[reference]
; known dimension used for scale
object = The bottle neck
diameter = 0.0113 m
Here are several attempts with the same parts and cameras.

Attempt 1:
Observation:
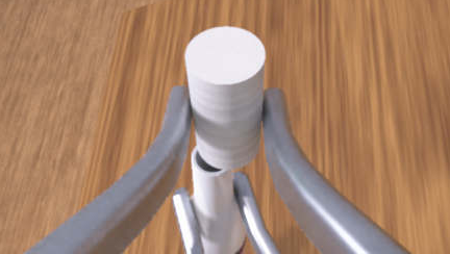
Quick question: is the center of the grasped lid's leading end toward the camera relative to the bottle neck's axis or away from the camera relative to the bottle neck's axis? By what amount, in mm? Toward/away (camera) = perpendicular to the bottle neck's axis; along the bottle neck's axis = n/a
Toward, 1 mm
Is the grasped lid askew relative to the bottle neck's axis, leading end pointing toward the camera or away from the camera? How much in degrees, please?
Toward, 0.2 degrees
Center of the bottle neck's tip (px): (212, 156)

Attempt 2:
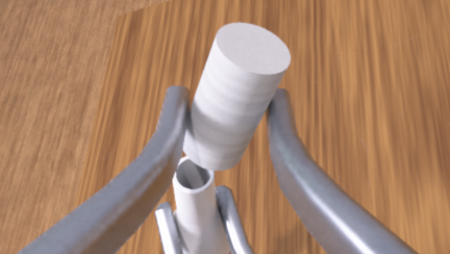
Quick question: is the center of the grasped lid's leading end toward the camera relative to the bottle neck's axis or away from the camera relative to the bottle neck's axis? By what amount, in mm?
0 mm
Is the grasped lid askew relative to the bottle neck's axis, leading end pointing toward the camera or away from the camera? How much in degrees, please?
Toward, 5.8 degrees
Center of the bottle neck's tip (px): (193, 173)

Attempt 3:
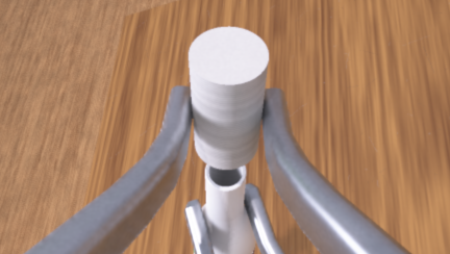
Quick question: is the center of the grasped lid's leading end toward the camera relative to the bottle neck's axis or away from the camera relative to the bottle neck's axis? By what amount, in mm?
0 mm
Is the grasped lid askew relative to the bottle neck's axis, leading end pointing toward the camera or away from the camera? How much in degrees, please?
0.0 degrees
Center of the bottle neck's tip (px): (225, 171)

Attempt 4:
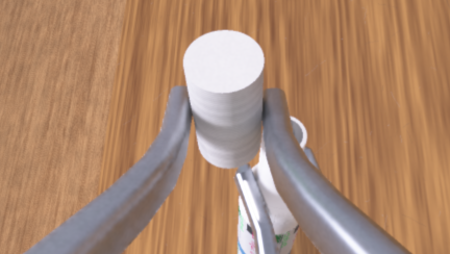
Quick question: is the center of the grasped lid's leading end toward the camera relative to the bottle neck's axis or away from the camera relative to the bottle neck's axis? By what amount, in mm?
Toward, 4 mm
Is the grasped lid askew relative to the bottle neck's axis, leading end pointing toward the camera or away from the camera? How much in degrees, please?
Toward, 0.9 degrees
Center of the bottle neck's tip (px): (284, 133)

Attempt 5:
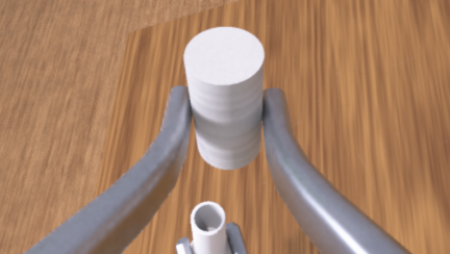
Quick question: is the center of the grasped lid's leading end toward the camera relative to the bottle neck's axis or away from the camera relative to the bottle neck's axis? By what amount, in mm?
Toward, 1 mm
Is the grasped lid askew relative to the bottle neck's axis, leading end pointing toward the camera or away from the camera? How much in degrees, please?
0.0 degrees
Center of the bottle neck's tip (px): (208, 217)
